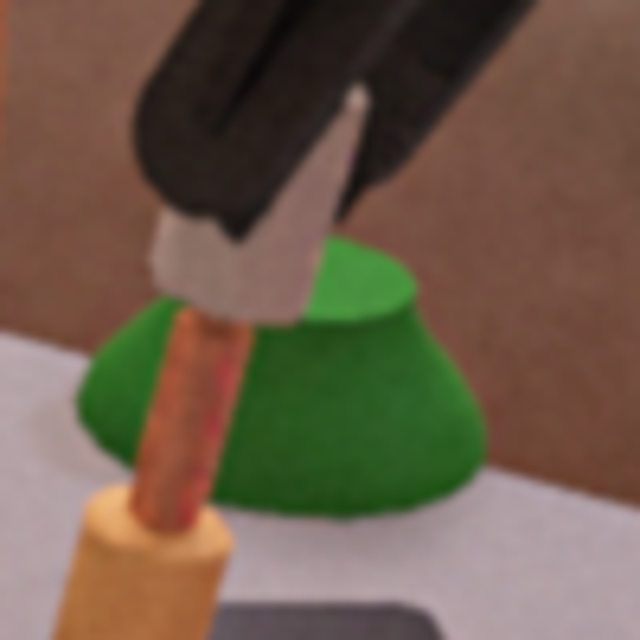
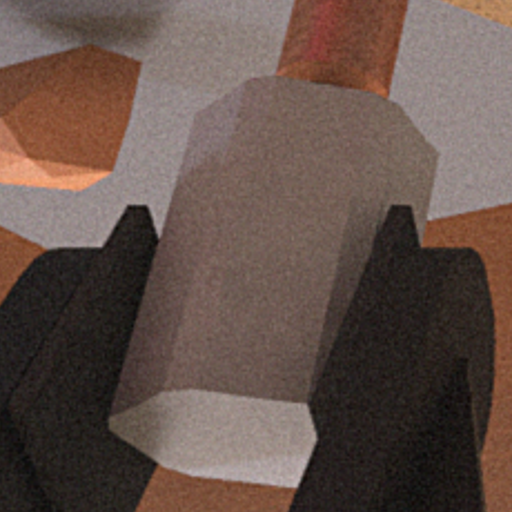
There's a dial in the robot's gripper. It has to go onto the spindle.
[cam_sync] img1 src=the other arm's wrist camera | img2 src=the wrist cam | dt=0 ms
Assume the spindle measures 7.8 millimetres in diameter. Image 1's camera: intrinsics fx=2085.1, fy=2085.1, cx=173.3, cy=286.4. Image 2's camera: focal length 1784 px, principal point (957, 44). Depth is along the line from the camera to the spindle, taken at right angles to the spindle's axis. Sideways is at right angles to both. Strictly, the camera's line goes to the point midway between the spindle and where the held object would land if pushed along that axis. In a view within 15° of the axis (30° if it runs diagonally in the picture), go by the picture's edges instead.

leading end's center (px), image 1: (226, 290)
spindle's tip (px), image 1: (217, 316)
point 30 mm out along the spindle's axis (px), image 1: (298, 25)
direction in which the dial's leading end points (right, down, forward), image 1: [-0.25, 0.90, 0.35]
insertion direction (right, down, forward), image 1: [-0.24, 0.90, 0.35]
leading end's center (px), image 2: (319, 136)
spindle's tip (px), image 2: (328, 102)
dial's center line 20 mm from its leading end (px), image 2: (255, 407)
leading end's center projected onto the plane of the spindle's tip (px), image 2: (328, 102)
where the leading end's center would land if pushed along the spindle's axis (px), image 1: (218, 316)

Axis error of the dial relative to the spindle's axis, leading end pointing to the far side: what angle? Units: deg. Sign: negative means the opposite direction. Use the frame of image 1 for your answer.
0

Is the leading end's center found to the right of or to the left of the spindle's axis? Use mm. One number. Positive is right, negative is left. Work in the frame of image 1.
0

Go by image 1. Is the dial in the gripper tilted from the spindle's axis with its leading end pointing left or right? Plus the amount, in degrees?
0°
